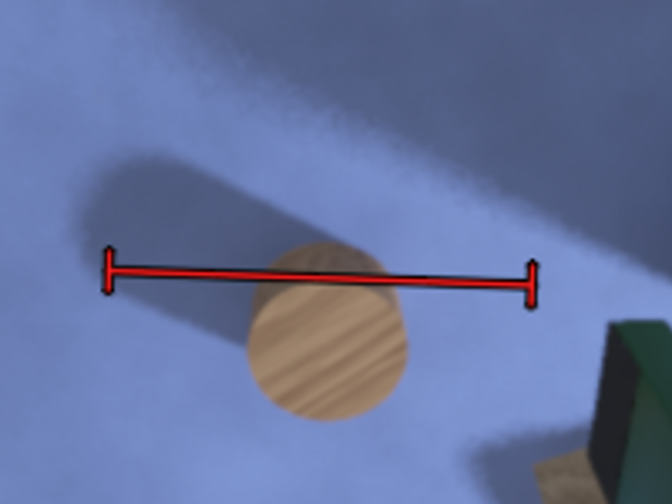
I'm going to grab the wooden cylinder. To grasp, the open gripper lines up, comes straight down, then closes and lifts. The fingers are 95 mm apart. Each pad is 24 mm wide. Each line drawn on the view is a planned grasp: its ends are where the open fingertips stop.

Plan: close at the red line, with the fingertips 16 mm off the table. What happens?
It's held firmly, and lifts cleanly.
